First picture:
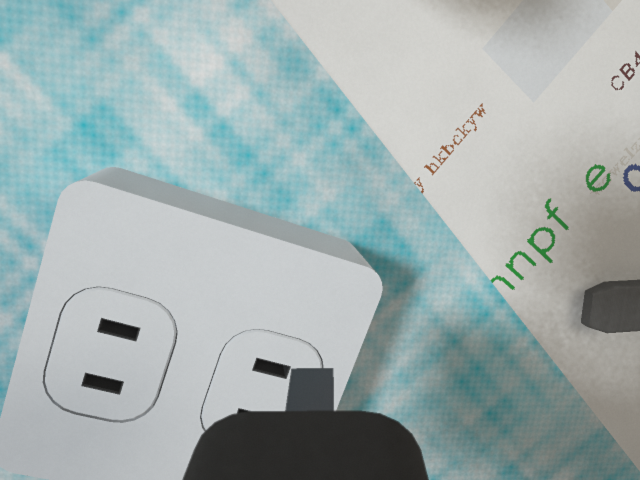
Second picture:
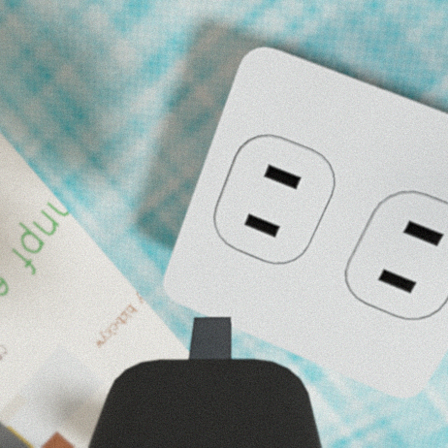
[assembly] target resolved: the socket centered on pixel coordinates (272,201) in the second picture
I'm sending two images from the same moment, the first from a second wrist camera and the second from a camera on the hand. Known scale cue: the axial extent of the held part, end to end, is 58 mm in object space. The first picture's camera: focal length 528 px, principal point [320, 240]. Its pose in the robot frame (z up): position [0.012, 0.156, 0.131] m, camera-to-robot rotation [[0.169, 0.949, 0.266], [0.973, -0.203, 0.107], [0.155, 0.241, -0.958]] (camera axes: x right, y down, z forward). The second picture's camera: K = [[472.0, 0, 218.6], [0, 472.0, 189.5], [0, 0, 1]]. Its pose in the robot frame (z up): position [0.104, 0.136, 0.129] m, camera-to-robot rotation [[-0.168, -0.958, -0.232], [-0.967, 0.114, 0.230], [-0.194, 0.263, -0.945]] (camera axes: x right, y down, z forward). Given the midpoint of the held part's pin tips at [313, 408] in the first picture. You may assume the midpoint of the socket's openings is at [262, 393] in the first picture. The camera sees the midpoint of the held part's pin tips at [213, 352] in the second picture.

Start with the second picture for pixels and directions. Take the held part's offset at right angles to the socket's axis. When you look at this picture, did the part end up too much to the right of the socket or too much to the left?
left
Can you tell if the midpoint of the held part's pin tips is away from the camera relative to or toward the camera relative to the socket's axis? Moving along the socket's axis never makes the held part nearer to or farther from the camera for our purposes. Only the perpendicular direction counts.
Away
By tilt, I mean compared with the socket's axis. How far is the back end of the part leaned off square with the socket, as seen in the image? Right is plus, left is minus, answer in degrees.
9°
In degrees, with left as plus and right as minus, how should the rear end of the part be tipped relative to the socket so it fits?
+9°
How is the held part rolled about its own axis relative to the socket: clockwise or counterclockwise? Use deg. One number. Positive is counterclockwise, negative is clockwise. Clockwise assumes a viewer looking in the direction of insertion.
21
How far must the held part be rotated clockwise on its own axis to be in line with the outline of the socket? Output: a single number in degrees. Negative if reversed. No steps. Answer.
21
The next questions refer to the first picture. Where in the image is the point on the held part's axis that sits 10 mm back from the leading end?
[311, 450]
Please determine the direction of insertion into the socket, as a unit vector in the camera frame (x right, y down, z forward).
[-0.16, -0.24, 0.96]
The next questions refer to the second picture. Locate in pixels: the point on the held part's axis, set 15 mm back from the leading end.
[210, 415]
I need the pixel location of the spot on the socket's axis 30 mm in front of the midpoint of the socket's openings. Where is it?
[256, 252]
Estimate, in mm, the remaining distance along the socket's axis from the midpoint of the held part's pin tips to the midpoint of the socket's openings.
35.0 mm
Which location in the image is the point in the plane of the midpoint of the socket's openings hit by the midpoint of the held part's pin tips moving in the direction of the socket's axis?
[243, 267]
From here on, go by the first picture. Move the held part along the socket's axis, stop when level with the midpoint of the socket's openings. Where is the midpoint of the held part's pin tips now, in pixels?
[290, 320]
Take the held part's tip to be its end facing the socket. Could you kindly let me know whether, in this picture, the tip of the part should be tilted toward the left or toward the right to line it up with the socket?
The tip should be tilted toward the left.
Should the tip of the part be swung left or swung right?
It should be swung left.
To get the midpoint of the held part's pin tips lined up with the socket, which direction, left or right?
Left
